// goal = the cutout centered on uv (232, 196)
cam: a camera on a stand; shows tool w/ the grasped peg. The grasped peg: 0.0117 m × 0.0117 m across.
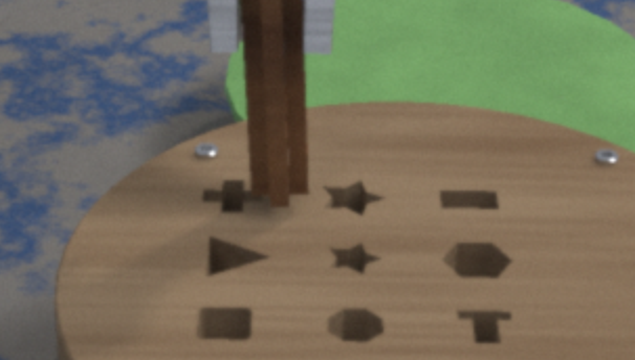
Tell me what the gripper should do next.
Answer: Tilt the grasped peg's tail end 2° to the right and 6° away from the viewer, pivoting on its tip. Move the grasped peg 10 mm to the left and 3 mm away from the viewer. Then guide it straight in.

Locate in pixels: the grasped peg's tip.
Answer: (280, 191)

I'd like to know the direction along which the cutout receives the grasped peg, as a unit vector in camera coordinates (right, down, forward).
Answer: [-0.02, 0.81, 0.59]

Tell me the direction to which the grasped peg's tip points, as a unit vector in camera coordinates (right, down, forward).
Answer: [0.02, 0.74, 0.67]

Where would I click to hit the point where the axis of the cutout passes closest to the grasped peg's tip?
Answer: (232, 184)

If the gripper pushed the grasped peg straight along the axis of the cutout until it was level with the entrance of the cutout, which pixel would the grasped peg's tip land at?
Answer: (280, 203)

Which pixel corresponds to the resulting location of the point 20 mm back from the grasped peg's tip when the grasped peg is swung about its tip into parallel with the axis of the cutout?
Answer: (280, 106)

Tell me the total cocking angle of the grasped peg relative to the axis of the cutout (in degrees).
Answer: 7
